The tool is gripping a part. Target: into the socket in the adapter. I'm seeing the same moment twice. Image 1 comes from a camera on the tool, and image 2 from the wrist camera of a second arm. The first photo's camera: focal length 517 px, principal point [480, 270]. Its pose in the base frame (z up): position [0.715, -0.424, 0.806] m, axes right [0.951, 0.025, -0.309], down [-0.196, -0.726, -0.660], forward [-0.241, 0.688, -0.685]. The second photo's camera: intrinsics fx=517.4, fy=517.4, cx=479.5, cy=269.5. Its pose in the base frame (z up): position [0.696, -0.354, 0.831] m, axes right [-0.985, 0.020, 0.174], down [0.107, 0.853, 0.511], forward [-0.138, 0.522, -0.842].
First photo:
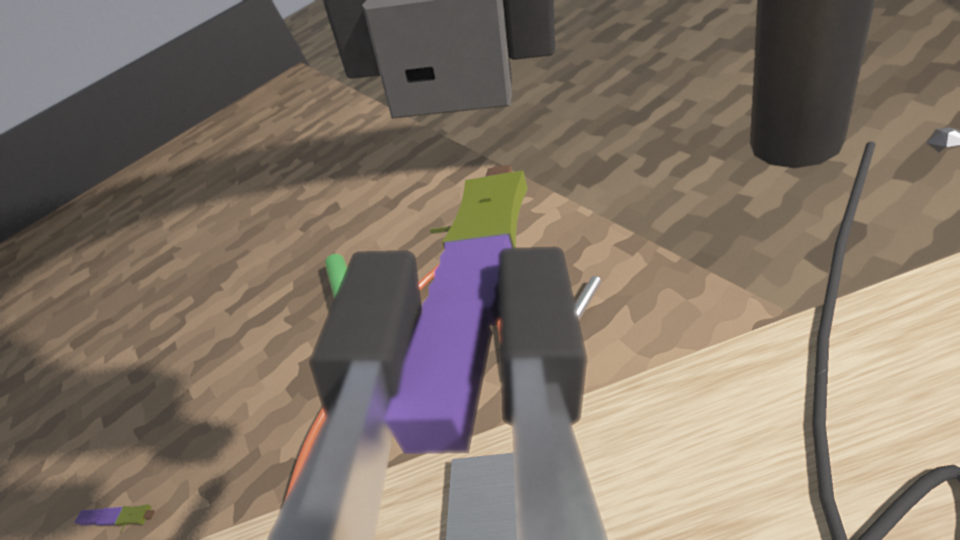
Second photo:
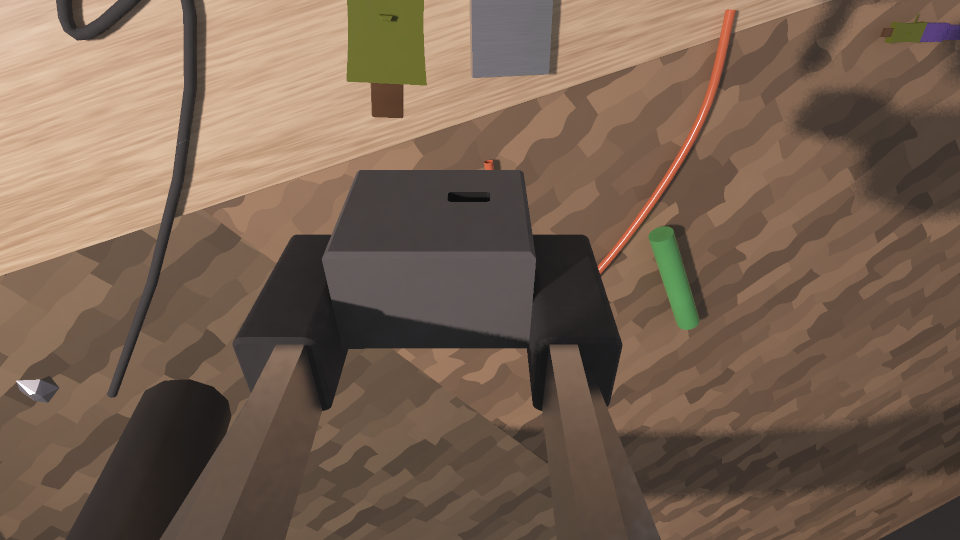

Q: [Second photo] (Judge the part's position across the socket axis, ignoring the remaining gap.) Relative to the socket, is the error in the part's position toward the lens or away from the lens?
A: Away from the lens
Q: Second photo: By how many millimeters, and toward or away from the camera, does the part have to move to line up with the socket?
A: 22.4 mm toward the camera.
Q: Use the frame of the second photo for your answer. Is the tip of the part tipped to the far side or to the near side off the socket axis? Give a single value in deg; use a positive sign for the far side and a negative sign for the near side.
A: +2
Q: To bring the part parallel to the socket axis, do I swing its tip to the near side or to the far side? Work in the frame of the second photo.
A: Near side
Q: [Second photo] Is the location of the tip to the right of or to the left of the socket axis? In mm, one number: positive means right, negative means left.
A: -11.4
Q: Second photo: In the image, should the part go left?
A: No
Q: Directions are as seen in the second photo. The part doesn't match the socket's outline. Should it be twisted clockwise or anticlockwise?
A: clockwise
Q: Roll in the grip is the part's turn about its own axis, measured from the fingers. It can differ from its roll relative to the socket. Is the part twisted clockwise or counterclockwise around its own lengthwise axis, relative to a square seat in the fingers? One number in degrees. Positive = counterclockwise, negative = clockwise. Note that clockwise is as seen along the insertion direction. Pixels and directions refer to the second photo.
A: +13
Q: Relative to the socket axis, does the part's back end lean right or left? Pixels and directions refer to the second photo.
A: Right
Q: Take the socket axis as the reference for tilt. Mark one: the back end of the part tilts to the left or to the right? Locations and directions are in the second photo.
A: right
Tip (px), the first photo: [500, 170]
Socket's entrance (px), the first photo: [420, 74]
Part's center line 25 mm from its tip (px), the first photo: [481, 236]
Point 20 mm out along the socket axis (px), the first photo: [402, 117]
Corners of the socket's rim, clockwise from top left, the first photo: [404, 69], [433, 66], [435, 80], [407, 83]
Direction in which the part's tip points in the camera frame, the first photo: [0.16, -0.63, 0.76]
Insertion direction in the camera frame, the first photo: [0.06, -0.65, 0.76]
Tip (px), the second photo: [387, 115]
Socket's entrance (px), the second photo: [468, 196]
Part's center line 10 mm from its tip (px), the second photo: [386, 53]
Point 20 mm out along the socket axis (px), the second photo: [466, 45]
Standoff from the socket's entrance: 3.5 mm
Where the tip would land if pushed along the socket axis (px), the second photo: [389, 135]
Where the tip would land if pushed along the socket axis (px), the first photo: [500, 162]
